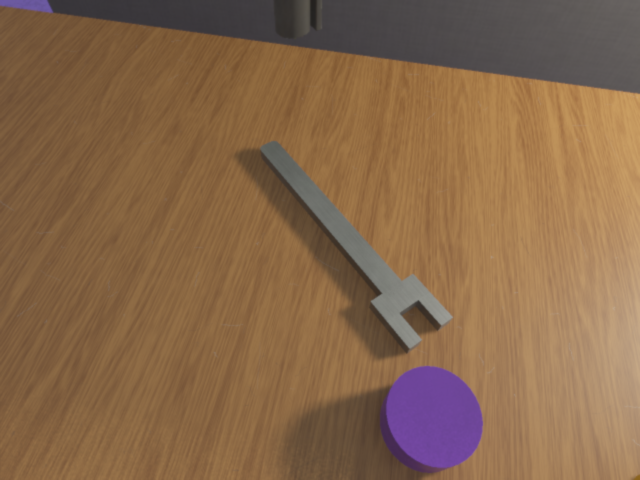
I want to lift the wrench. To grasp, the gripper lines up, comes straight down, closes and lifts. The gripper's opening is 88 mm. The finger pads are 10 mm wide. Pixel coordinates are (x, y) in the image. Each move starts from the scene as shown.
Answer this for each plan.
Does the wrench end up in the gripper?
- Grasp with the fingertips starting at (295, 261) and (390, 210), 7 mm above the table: Yes.
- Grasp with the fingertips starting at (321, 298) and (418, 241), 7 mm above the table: Yes.
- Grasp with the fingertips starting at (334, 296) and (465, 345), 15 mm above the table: No.
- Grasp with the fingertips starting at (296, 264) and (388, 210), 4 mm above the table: Yes.
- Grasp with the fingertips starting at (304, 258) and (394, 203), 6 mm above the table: Yes.
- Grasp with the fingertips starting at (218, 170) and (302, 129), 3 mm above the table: No.
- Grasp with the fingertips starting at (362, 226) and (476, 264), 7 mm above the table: No.
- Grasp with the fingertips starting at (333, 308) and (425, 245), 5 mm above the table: Yes.
